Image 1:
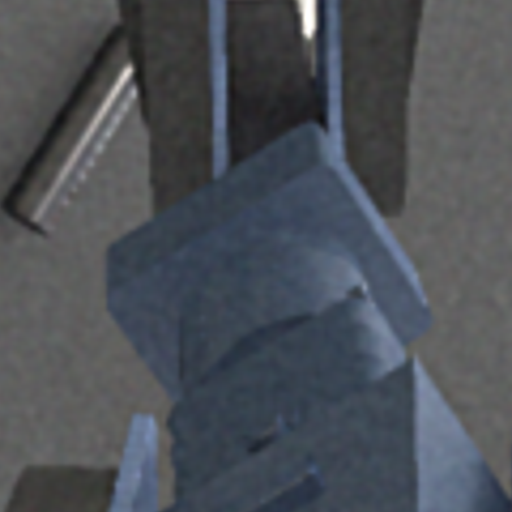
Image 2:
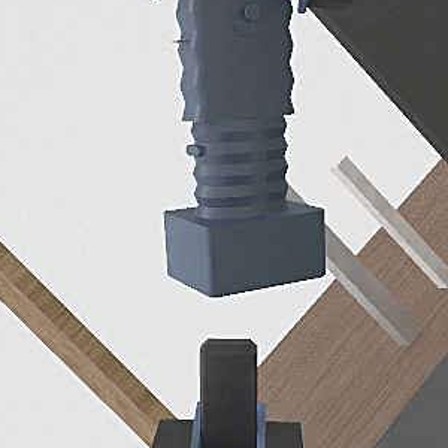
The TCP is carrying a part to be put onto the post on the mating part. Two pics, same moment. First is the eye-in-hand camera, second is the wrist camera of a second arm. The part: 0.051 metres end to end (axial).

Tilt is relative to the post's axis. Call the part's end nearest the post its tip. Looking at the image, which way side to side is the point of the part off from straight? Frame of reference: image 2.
Right

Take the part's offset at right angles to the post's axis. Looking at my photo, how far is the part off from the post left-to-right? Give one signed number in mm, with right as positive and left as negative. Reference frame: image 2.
+2 mm

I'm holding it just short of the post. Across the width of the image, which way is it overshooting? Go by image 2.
To the right.

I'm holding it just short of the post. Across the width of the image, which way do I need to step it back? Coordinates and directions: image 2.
To the left.
